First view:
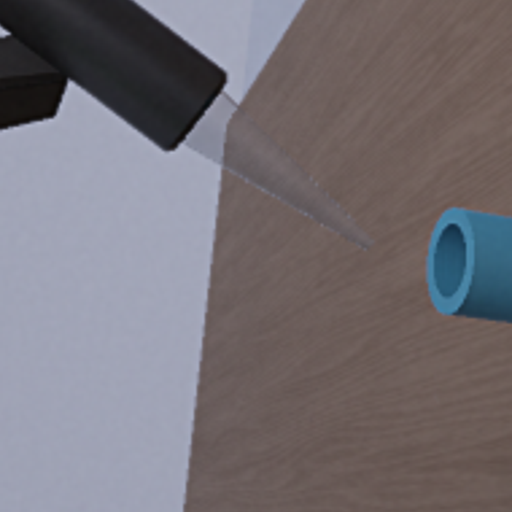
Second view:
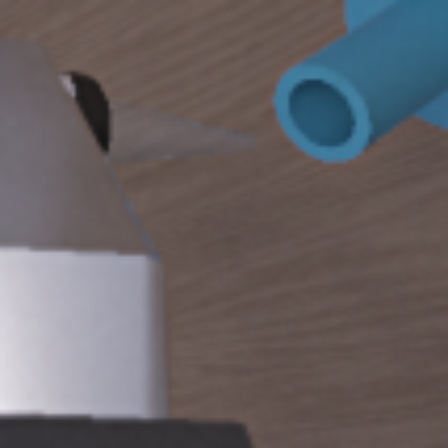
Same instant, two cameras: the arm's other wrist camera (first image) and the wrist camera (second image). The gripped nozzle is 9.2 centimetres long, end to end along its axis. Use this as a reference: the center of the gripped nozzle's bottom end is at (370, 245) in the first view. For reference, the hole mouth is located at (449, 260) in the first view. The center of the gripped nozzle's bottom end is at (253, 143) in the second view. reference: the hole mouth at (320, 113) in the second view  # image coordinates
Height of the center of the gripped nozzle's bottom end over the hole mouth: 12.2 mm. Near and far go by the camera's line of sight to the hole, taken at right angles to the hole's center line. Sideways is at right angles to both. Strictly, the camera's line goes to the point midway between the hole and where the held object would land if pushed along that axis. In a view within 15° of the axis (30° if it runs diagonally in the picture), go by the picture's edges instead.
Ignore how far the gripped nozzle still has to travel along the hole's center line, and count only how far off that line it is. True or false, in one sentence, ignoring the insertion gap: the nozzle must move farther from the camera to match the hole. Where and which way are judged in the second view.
False, it must not move farther from the camera.
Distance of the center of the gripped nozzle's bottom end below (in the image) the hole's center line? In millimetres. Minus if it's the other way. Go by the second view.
-1.9
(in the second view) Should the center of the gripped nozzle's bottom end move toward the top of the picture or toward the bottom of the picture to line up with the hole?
Down
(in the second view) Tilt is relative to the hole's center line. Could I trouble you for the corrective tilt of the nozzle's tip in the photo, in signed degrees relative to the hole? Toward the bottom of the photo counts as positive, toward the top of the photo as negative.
-26°
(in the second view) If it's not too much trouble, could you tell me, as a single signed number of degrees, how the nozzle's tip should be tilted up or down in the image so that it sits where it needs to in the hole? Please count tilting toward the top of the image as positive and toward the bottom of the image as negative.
+26°
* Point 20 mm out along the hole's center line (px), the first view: (329, 241)
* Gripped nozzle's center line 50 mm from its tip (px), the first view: (115, 49)
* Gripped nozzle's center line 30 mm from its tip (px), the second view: (97, 130)
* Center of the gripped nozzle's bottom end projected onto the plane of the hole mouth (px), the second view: (301, 111)
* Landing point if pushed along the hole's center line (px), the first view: (440, 255)
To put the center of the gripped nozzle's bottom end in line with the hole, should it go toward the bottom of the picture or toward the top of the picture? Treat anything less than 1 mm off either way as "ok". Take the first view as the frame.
ok
